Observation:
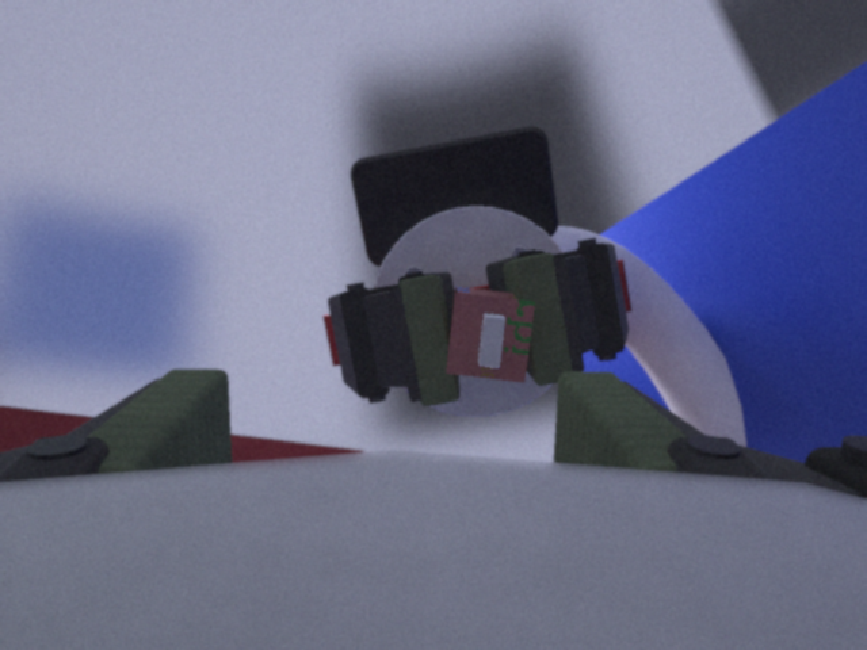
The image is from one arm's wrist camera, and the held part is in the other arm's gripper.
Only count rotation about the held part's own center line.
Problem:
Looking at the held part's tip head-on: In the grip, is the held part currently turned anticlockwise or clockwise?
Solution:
Clockwise
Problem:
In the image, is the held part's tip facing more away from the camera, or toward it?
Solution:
Toward
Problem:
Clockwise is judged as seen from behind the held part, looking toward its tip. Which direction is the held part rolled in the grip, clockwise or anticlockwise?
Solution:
Anticlockwise
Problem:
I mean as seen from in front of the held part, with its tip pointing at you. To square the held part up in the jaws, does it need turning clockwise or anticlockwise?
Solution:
Anticlockwise
